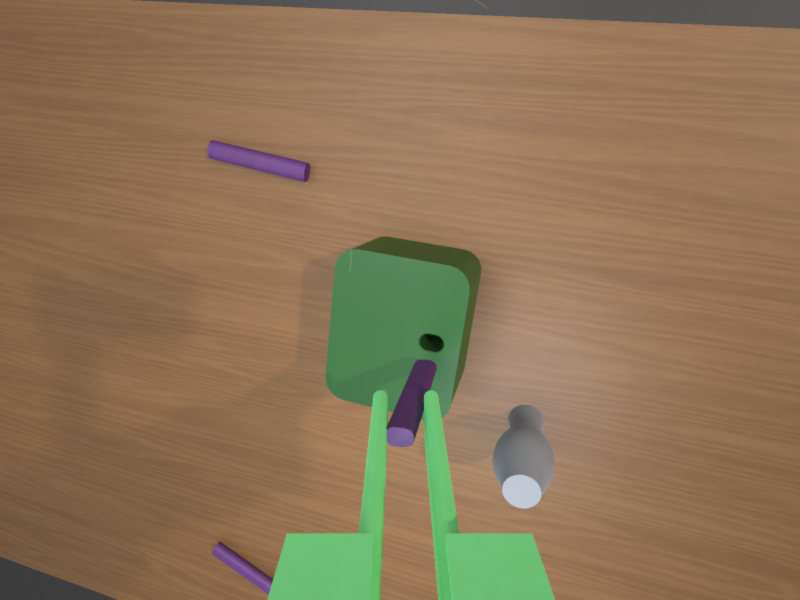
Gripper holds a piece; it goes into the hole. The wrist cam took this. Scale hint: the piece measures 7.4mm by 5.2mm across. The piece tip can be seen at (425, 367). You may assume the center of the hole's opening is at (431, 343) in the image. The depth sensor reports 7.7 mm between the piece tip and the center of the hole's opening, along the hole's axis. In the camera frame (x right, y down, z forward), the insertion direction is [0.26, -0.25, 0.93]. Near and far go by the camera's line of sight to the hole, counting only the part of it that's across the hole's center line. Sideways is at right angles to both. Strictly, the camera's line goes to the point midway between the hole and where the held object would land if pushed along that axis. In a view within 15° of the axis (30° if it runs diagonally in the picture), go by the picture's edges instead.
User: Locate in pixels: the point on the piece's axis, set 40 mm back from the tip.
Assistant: (400, 432)
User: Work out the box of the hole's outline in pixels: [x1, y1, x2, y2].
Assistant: [419, 334, 443, 352]
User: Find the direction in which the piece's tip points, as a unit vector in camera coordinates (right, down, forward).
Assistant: [0.19, -0.26, 0.94]
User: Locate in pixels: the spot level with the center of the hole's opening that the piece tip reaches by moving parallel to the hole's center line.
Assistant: (430, 358)
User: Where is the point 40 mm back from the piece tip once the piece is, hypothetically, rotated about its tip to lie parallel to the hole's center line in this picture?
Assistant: (389, 428)
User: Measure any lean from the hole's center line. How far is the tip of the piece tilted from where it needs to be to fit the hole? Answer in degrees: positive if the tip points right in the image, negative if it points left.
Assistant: -4°
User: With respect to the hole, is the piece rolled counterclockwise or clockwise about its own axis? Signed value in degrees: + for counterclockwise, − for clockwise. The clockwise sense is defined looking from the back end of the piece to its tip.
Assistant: 7
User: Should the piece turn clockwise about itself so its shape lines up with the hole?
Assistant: Yes
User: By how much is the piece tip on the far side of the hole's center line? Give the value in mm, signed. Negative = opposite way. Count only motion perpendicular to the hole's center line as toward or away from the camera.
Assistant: 5
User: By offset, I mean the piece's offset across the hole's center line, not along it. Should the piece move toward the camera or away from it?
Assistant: toward
